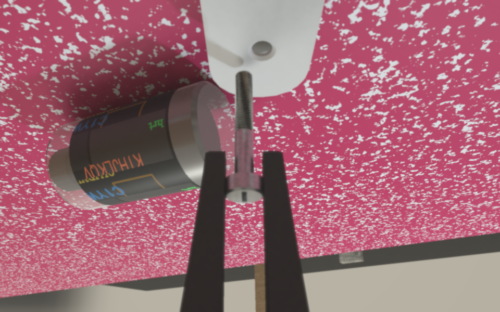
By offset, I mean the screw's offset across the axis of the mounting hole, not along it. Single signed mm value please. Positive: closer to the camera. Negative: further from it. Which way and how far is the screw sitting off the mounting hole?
-6.8

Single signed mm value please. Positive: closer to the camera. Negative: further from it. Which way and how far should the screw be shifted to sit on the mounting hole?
6.8

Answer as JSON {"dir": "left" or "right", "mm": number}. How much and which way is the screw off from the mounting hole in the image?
{"dir": "left", "mm": 6.5}

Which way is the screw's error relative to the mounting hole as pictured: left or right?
Left

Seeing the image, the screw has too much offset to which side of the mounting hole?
The left
